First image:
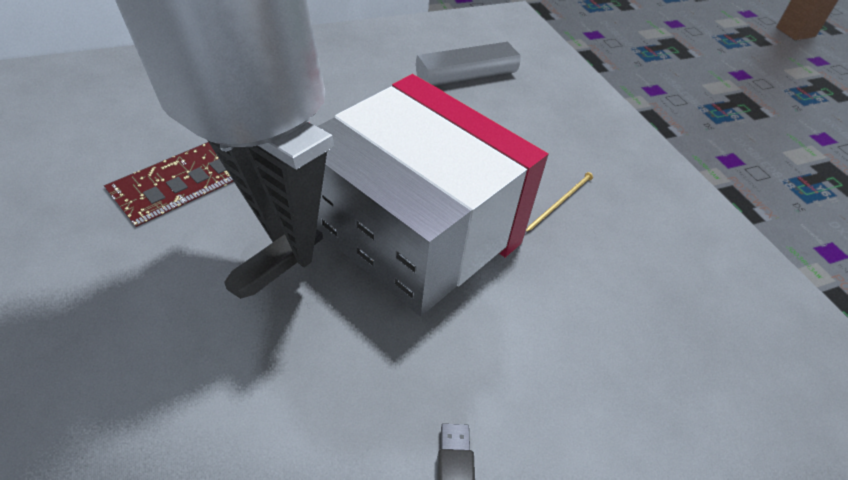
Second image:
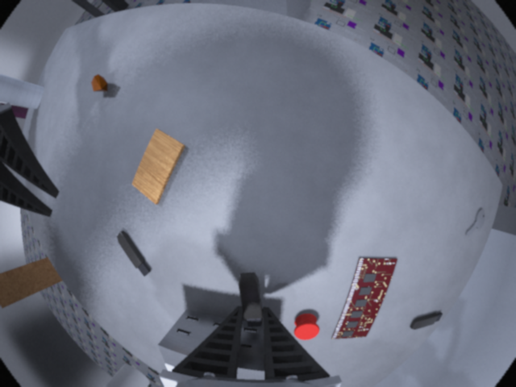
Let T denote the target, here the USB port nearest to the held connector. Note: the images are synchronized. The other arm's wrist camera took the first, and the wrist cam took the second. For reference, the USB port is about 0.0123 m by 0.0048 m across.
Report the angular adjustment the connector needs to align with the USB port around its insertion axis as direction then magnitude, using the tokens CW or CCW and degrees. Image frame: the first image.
CW 8
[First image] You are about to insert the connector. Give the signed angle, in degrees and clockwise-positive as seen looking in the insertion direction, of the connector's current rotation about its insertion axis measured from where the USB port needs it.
-8°
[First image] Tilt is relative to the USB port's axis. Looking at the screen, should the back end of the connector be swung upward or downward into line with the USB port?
upward
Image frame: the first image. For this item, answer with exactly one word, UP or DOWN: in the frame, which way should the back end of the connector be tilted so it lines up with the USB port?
UP
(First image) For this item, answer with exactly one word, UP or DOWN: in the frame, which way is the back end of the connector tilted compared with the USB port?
DOWN
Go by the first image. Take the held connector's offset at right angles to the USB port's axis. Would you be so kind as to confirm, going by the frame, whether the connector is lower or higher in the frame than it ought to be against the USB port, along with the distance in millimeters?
Higher, 2.8 mm
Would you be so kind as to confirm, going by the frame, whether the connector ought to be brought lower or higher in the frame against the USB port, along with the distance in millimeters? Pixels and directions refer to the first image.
Lower, 2.8 mm
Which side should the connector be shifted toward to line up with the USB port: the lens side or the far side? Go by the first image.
the lens side
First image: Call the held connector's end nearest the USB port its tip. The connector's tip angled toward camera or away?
away
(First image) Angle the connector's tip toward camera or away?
toward
